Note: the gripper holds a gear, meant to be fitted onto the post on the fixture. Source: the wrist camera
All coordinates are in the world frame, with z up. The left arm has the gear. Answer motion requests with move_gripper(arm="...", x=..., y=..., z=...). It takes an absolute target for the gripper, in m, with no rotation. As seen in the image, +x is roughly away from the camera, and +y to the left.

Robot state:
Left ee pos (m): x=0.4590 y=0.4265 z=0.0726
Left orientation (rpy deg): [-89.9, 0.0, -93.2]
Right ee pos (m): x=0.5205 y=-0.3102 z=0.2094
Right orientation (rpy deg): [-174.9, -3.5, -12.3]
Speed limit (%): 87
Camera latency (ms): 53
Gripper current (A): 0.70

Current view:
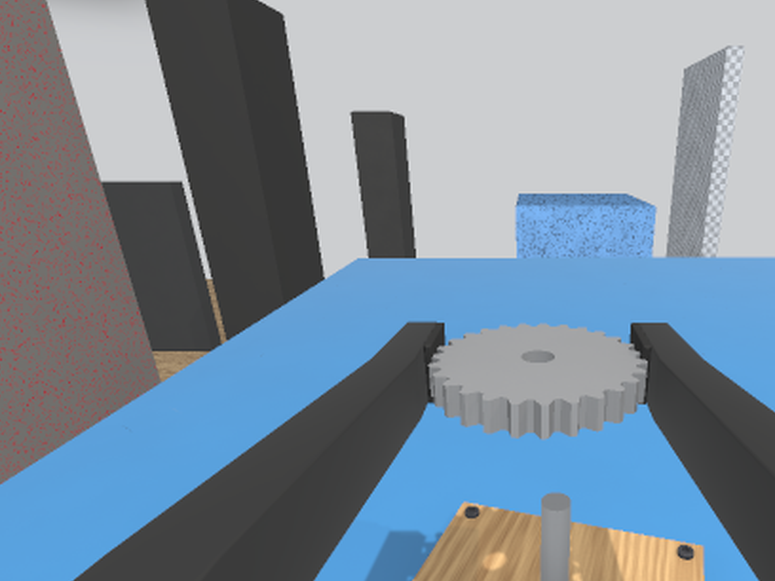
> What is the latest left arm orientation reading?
[-89.9, 0.0, -93.2]
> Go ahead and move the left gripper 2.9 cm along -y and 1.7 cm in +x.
move_gripper(arm="left", x=0.4760, y=0.3975, z=0.0726)
